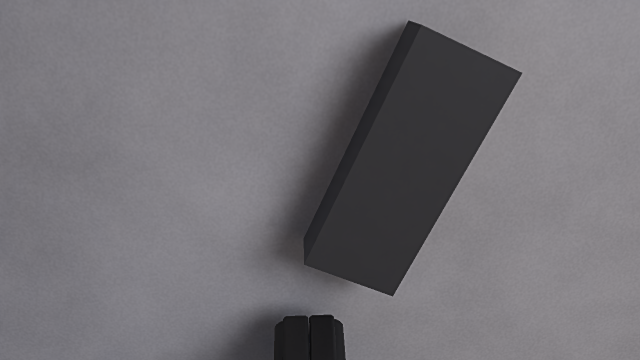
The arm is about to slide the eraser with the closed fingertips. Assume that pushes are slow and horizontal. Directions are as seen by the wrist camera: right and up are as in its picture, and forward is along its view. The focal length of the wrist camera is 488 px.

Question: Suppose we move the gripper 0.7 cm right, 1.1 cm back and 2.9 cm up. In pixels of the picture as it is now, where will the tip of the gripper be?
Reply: (337, 222)

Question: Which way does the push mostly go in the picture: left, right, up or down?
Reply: up

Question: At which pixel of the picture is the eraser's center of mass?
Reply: (400, 165)

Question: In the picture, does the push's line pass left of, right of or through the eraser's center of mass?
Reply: Left of it

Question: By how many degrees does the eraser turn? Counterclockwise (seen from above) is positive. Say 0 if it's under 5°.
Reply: -9
